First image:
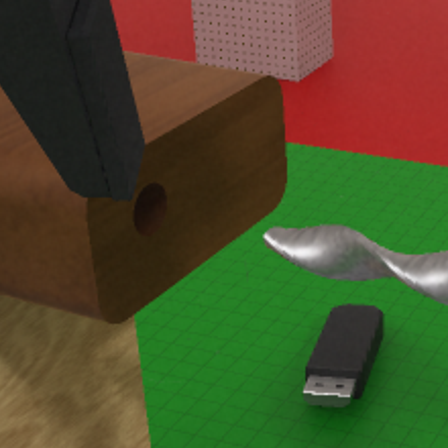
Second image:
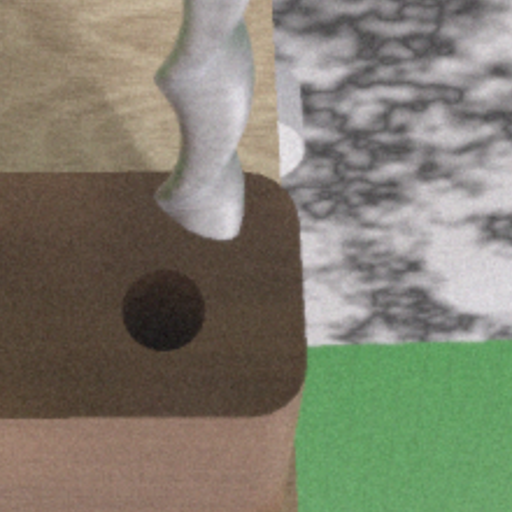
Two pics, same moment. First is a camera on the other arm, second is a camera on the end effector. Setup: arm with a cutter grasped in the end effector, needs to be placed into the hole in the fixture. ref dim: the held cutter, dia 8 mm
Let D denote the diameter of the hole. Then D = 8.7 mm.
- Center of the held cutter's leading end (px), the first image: (277, 238)
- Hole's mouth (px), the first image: (150, 209)
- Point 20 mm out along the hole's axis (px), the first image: (258, 233)
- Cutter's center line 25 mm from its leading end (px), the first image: (429, 272)
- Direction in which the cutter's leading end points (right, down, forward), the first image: [-0.92, -0.19, 0.36]
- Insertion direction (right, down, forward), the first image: [-0.92, -0.19, 0.36]
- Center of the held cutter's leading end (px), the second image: (198, 213)
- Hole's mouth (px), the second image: (163, 309)
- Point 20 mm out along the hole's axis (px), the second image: (163, 222)
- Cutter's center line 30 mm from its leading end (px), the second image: (205, 32)
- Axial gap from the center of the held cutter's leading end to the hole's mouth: 25.3 mm
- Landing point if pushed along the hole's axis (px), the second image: (194, 325)
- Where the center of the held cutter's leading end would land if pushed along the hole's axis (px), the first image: (137, 208)

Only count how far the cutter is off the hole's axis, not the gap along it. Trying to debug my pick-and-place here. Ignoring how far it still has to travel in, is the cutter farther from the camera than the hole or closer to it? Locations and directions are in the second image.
Closer

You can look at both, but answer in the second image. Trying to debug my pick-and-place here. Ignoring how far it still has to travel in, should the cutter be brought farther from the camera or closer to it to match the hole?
Farther

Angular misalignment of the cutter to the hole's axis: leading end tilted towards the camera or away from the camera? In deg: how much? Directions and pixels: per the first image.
0°

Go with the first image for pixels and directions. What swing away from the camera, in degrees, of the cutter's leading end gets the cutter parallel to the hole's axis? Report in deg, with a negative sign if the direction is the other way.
0

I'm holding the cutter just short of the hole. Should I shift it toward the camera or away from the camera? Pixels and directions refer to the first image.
I should shift it away from the camera.

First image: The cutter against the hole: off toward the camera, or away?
toward the camera
